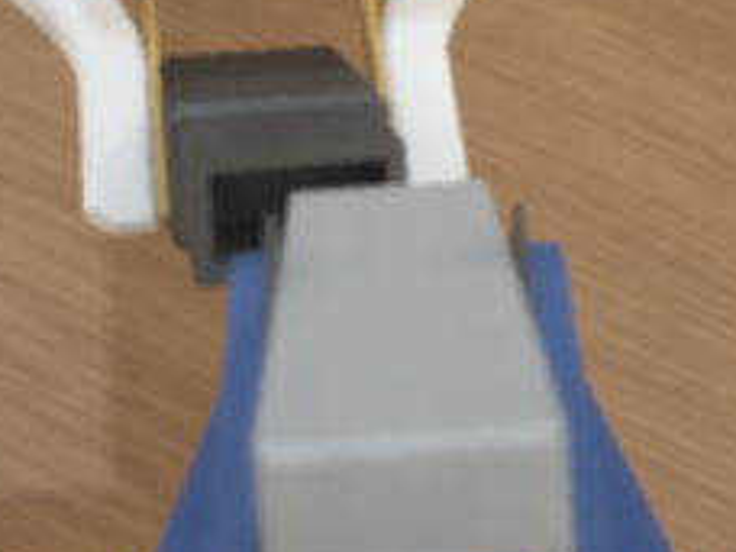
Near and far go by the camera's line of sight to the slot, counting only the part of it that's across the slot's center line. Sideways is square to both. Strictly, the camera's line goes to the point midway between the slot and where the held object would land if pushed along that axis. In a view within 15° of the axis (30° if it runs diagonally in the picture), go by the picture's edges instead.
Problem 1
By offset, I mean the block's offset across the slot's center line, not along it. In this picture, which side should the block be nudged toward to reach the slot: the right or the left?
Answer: It should be nudged toward the left.
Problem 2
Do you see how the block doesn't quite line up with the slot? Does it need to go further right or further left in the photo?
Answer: It needs to go further left.
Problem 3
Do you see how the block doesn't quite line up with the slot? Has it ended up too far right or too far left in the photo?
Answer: It's ended up too far right.
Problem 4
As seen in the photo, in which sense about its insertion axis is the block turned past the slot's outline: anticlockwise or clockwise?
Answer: anticlockwise
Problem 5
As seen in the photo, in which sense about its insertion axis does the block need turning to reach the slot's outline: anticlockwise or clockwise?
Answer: clockwise
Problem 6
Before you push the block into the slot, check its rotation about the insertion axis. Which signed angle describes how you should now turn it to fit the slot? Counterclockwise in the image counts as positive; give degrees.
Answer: -2°
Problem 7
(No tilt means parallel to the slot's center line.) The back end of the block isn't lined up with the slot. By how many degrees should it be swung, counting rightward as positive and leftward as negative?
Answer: +9°
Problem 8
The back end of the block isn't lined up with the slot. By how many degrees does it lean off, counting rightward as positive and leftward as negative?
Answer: -9°
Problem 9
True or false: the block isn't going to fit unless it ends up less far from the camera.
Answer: False
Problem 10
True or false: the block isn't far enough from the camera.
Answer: True
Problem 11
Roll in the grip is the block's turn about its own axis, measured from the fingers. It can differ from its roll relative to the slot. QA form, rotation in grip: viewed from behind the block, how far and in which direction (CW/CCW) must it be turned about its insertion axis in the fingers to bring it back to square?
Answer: 2° CW
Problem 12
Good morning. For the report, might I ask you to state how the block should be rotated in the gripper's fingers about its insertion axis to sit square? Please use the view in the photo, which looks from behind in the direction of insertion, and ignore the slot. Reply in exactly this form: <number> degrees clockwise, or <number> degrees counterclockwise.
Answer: 2 degrees clockwise
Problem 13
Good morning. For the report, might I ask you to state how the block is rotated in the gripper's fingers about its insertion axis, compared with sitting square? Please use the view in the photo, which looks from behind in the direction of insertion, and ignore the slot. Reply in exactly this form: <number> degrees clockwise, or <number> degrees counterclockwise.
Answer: 2 degrees counterclockwise
